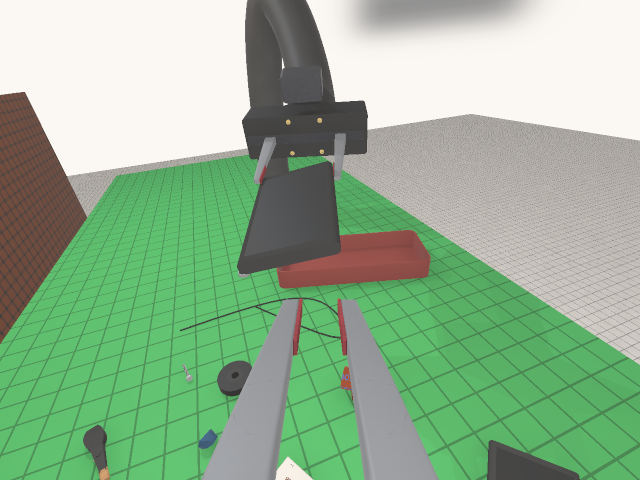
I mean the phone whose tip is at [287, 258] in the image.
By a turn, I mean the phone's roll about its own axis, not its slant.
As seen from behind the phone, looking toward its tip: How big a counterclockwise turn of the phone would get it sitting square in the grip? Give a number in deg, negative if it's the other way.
+12
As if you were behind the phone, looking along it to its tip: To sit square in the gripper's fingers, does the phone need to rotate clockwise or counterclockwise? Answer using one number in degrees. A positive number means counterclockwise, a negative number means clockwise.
+12
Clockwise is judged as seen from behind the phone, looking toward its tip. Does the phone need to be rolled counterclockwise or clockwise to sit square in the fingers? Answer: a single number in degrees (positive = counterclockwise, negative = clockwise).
+12
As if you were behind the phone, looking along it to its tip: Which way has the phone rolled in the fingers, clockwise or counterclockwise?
Clockwise
